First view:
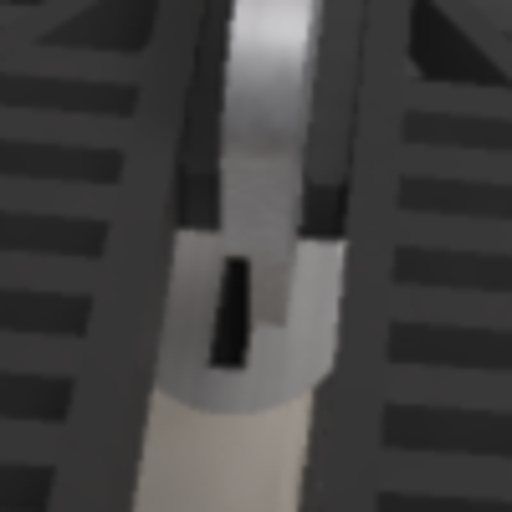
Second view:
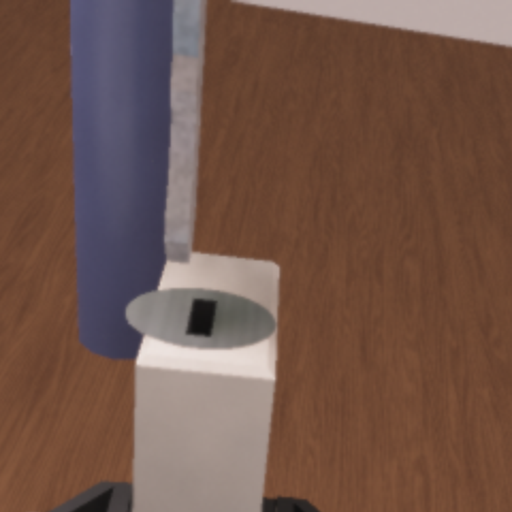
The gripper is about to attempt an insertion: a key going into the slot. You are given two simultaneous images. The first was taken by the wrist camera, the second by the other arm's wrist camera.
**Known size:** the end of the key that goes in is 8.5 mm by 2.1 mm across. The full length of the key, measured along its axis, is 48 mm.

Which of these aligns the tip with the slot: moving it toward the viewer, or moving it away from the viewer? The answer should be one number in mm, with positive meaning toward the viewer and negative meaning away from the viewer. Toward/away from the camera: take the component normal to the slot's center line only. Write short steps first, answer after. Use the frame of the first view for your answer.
The first view: tip at [277, 275], slot at [236, 302]
The second view: tip at [179, 257], slot at [201, 317]
Let g be the gap along the axis, d the offset away from the first view's camera, and s the offset to the right in the first view
s ≈ 2.4 mm
In the first view it looks 1.6 mm out along the axis: 0.34 g + 0.94 d - 0.02 s = 1.6
In the second view it looks 5.3 mm out along the axis: 0.92 g - 0.4 d - 0.03 s = 5.3
Solving: g = 5.7 mm, d = -0.3 mm
Answer: -0.3
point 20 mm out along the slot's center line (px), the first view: [235, 179]
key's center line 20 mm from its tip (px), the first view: [281, 144]
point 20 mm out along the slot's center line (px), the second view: [214, 102]
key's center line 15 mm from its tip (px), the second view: [186, 90]
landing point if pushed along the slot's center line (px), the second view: [176, 314]
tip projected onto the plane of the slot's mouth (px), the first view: [275, 307]
